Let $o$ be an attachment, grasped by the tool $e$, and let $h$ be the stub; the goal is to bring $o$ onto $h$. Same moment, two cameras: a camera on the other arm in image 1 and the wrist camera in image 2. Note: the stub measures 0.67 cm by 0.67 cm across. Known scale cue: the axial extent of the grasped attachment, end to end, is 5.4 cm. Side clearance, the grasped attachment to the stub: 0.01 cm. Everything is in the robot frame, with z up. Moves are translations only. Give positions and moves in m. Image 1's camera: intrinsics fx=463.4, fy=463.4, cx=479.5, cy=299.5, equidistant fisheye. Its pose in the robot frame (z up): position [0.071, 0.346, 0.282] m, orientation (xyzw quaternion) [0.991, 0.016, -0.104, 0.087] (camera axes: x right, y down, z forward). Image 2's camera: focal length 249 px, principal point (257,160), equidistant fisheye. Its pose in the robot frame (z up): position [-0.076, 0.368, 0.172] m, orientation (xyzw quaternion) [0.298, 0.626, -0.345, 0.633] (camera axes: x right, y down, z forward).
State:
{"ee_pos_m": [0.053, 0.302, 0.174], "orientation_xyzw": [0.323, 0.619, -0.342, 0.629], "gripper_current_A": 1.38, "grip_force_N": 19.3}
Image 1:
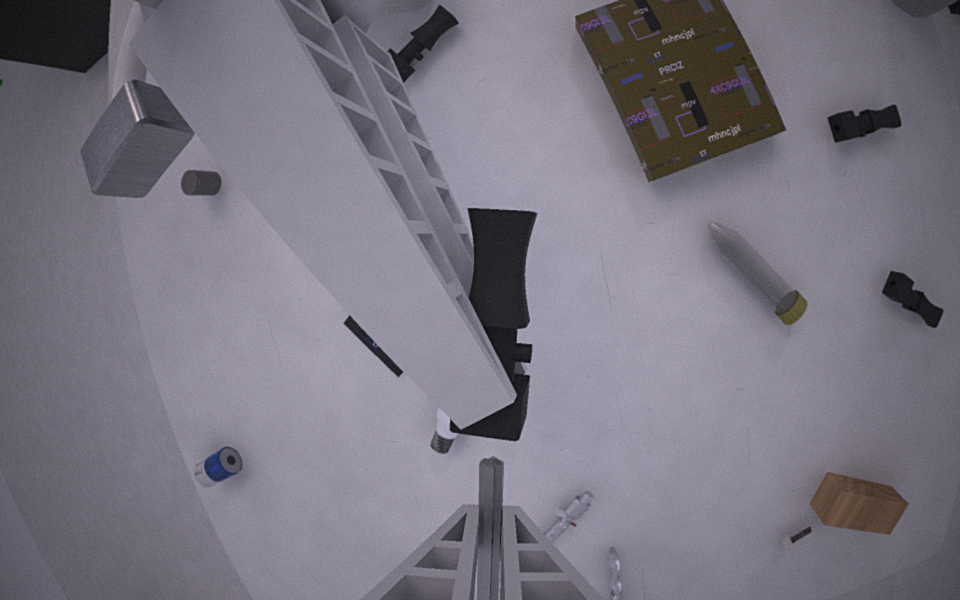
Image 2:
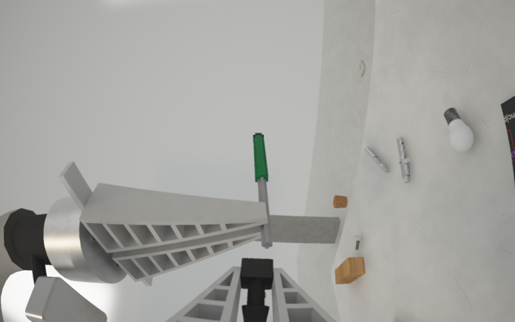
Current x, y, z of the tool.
[0.053, 0.302, 0.174]

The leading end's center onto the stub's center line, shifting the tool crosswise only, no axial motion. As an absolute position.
[0.053, 0.301, 0.168]
